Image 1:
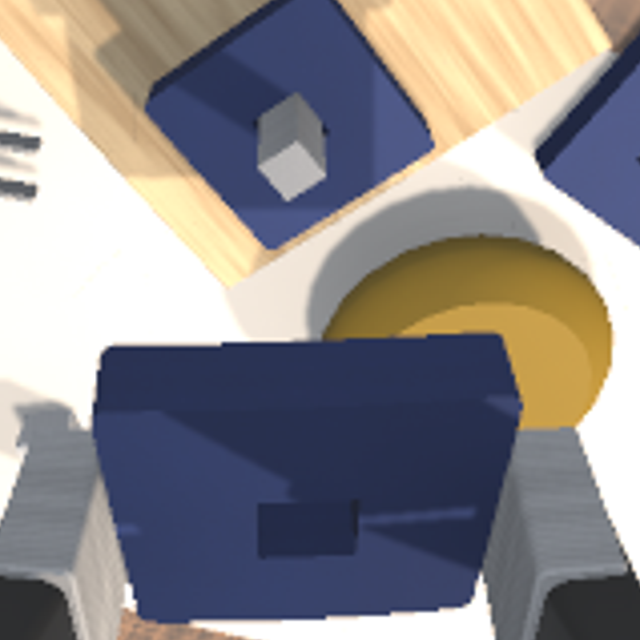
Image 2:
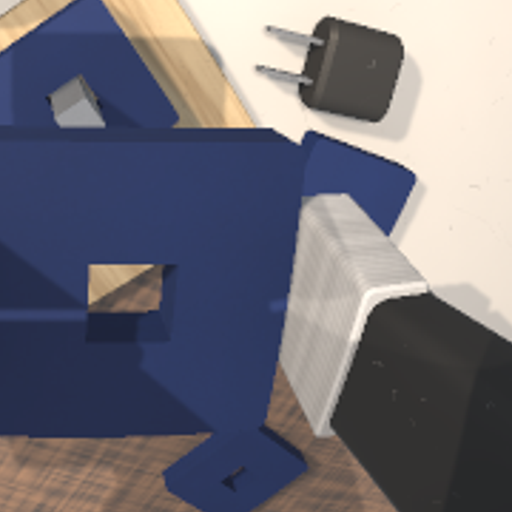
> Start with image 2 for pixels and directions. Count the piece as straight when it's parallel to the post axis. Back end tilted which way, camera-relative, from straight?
Toward the camera.
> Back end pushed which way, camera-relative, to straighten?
Away from the camera.
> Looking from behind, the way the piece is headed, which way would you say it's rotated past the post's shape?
Clockwise.
